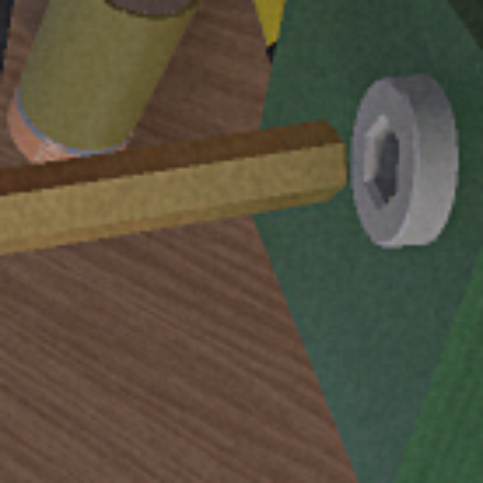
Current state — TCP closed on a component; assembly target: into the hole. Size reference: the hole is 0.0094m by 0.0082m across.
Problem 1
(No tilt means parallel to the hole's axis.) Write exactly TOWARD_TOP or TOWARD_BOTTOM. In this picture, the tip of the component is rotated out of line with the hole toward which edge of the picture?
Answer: TOWARD_TOP
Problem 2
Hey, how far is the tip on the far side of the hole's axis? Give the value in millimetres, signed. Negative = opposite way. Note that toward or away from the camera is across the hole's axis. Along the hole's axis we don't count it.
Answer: -3.1
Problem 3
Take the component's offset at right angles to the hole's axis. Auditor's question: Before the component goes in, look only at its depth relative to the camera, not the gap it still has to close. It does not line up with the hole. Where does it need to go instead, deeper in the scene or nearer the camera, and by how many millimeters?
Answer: Deeper in the scene, 3.1 mm
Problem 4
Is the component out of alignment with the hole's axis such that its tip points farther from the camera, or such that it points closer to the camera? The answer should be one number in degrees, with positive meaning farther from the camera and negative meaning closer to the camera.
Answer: 8
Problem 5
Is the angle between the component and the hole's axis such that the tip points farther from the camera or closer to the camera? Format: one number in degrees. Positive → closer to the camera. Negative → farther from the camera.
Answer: -8
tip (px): (332, 159)
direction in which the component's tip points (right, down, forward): [0.96, -0.18, 0.22]
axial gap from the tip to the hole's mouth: 6.9 mm
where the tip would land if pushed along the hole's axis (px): (391, 156)
